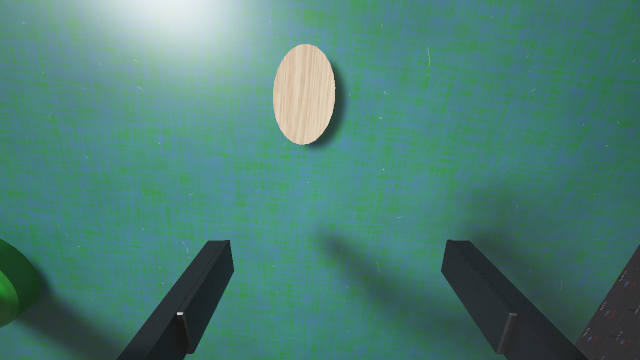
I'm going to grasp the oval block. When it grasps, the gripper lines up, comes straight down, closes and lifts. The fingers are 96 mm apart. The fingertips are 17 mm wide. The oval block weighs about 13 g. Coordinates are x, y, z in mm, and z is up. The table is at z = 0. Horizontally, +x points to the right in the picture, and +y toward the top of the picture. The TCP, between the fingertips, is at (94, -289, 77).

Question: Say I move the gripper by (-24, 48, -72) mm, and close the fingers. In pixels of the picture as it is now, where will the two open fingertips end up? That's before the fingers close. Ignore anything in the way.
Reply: (225, 127) and (369, 127)

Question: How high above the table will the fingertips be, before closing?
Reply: 5 mm

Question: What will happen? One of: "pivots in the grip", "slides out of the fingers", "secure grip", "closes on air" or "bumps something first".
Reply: secure grip
